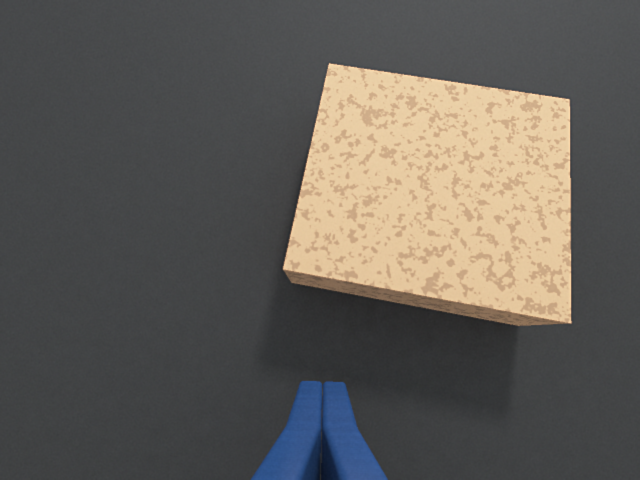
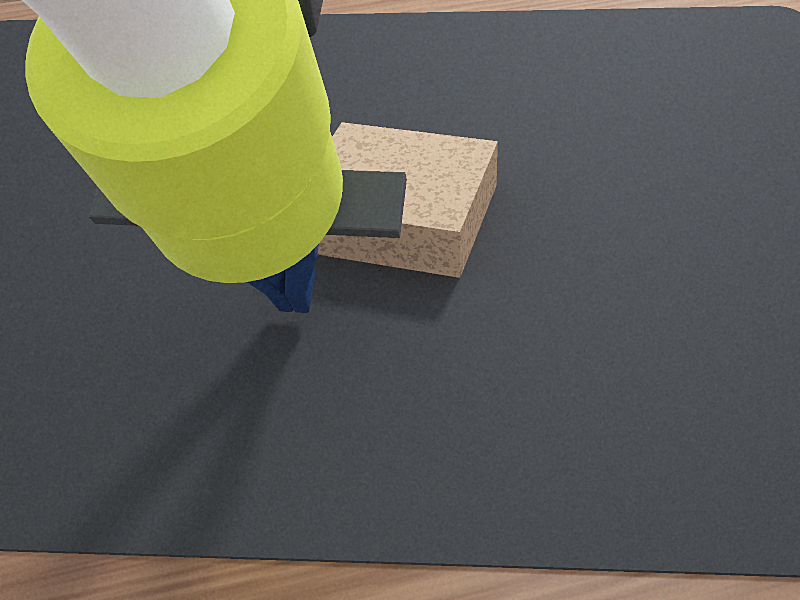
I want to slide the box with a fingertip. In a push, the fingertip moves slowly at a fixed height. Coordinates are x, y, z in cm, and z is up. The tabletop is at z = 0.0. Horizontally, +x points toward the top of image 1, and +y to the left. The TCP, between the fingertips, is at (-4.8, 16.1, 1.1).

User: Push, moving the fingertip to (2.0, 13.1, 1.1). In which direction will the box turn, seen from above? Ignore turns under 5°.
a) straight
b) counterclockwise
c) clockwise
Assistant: c

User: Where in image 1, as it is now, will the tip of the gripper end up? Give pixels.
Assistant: (408, 196)

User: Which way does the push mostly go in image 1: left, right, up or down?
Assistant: up
